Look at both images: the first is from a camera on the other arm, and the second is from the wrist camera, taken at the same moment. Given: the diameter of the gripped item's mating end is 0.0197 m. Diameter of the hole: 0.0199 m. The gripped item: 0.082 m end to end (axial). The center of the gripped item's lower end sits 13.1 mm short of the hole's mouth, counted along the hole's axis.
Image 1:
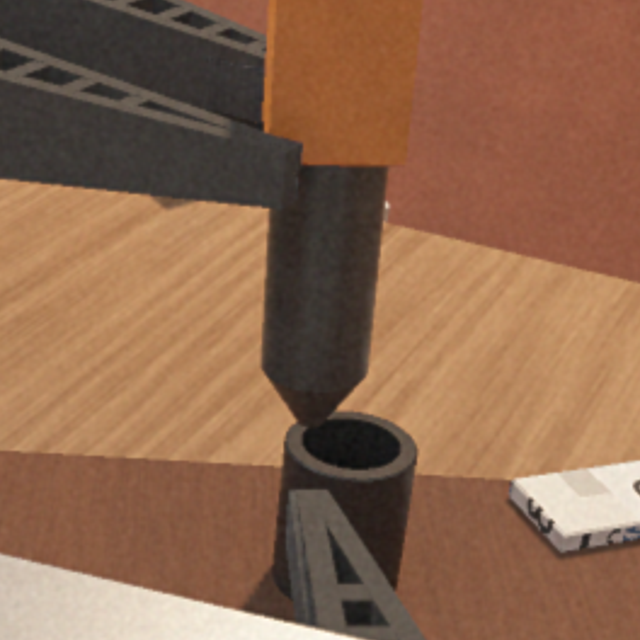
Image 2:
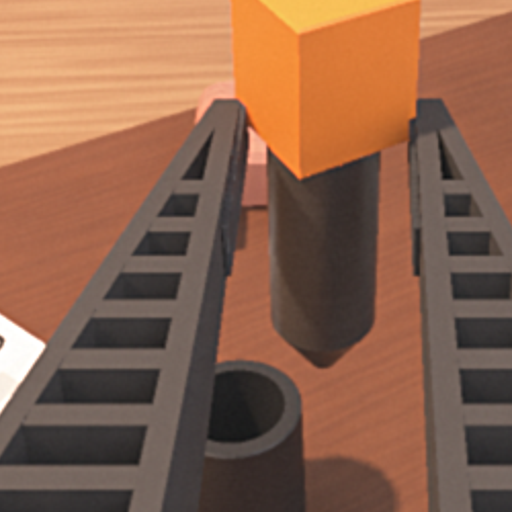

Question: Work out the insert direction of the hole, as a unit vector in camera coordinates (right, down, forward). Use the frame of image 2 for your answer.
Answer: [0.00, 0.85, 0.53]
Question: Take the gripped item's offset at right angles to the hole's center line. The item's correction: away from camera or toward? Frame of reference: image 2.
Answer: Away from the camera.
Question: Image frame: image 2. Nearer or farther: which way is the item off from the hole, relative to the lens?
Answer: Nearer
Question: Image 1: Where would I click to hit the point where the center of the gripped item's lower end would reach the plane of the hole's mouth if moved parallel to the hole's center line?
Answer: (303,480)
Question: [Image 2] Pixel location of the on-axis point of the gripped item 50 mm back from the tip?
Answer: (323,147)
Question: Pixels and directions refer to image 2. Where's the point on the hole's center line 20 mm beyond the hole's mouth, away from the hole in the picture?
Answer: (229,329)
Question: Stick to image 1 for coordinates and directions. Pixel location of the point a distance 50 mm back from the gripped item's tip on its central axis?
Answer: (329,165)
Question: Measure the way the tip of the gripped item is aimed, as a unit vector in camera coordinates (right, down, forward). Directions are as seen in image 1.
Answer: [-0.01, 0.84, 0.55]
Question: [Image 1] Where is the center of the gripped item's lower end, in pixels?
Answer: (310,421)
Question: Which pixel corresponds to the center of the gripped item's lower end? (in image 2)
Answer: (322,359)
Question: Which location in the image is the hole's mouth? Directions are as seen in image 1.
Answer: (351,443)
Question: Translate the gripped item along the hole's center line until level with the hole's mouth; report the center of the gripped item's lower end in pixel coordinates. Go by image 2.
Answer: (324,409)
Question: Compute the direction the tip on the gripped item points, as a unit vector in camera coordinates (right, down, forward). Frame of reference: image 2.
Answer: [-0.02, 0.84, 0.54]
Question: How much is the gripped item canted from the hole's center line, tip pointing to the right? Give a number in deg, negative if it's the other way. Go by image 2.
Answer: -1
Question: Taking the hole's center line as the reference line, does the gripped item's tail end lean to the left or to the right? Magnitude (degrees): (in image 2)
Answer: Right, 1°
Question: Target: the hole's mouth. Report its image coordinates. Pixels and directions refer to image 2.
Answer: (234,405)
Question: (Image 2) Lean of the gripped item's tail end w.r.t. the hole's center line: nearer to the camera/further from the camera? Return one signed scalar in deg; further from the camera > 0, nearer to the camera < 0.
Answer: -1
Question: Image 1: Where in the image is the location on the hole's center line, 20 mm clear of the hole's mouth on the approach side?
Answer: (362,354)
